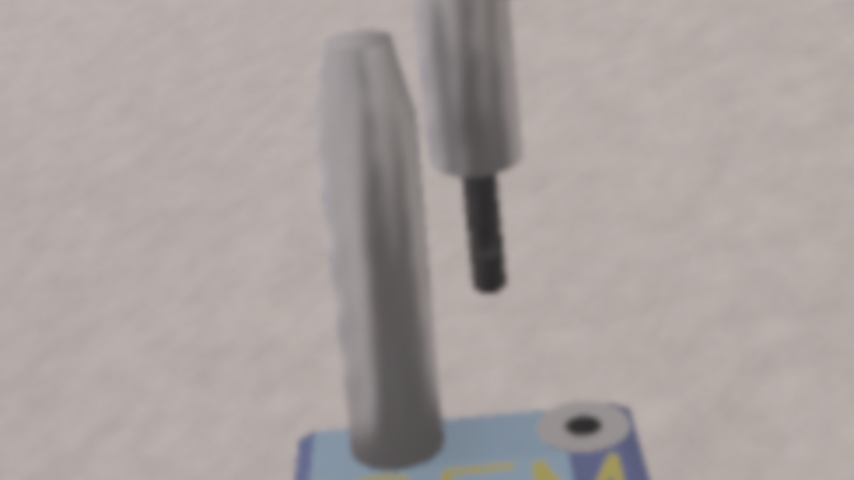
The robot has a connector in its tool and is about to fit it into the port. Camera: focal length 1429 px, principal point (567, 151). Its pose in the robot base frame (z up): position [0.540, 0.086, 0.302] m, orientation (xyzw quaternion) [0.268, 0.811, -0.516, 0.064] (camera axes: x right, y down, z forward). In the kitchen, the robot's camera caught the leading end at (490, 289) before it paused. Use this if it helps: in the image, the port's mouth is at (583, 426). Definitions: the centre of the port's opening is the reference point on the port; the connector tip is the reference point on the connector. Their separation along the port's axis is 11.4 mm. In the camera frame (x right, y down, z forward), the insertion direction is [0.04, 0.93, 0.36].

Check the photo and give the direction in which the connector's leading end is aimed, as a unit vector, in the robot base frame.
[0.34, -0.01, -0.94]
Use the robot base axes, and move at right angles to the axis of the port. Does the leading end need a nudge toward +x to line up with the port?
No
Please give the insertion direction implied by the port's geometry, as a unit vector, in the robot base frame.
[0.37, 0.00, -0.93]
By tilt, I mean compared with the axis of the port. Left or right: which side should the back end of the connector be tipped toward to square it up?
Right
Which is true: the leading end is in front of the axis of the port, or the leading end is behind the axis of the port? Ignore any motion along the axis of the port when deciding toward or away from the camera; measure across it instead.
Behind
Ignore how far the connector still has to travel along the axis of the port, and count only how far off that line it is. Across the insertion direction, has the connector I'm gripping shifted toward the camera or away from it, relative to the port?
It has shifted away from the camera.
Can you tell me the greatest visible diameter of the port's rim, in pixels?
38 px
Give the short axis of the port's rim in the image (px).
21 px
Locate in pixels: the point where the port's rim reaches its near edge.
(584, 436)
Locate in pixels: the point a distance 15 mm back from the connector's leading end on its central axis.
(476, 148)
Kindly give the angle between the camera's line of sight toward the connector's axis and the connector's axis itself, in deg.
62.6 degrees
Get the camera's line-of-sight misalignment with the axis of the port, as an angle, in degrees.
57.8 degrees
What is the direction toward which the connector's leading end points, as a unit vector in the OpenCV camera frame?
[0.07, 0.92, 0.38]
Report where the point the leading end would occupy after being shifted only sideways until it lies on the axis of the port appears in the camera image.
(578, 321)
